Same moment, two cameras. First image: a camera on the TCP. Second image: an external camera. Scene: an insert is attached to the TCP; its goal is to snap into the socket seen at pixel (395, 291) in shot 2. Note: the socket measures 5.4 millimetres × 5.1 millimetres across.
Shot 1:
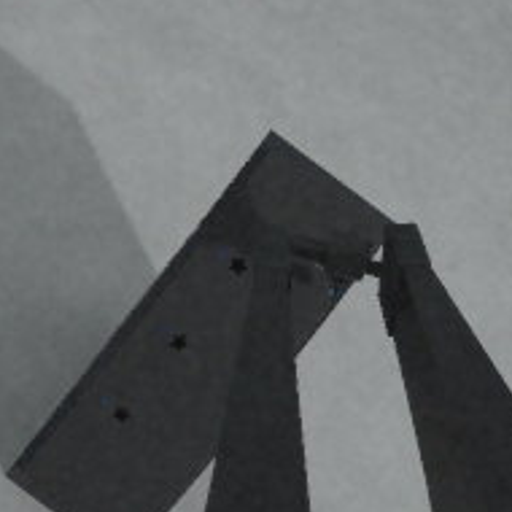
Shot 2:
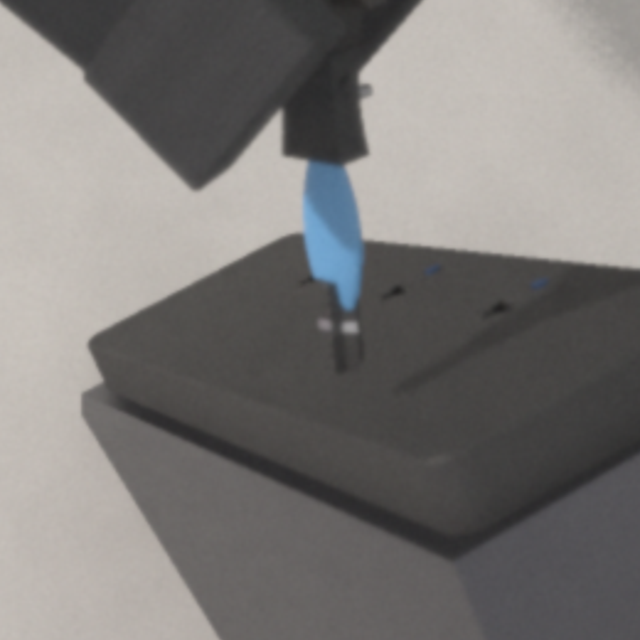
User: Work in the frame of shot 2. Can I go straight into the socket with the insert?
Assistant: No. Swing the insert's rear end 16° left and 8° away from the camera, pivoting on its tip. Twist it 19° clockwise, as seen from its rear end. Shift the insert 8.6 mm right and 42.6 mm away from the camera. Then push it straight in.
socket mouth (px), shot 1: [178, 342]
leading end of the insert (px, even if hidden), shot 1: [331, 289]
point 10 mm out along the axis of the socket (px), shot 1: [176, 350]
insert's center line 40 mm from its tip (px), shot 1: [346, 259]
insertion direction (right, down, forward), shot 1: [0.01, 0.09, 1.00]
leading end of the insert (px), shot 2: [345, 368]
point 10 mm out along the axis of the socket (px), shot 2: [365, 220]
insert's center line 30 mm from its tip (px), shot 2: [319, 86]
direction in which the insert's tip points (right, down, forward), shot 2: [0.13, 0.90, 0.41]
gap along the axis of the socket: 5.6 mm
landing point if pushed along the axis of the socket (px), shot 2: [365, 415]
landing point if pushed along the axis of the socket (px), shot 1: [329, 286]
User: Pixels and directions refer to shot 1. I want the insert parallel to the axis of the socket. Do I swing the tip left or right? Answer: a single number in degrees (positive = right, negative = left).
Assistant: -2
